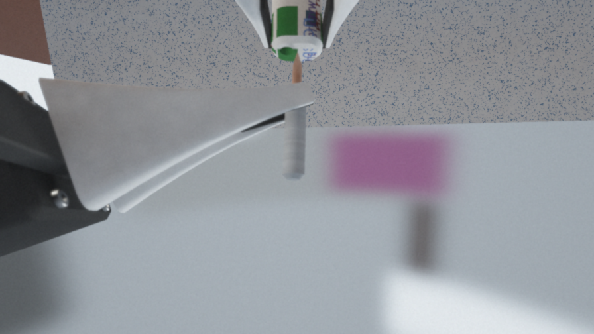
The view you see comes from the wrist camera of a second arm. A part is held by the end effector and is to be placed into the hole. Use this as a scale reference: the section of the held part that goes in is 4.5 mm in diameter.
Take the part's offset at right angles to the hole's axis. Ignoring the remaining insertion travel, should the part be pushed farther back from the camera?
No.
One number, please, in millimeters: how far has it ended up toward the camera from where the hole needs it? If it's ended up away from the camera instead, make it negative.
-1.7 mm
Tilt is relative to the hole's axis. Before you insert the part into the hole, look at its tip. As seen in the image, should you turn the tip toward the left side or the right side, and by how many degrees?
The left side, 2 degrees
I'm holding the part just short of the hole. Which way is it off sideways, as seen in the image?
Right.
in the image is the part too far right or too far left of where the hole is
too far right
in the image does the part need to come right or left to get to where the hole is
left
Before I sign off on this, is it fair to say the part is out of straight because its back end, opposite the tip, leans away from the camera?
No
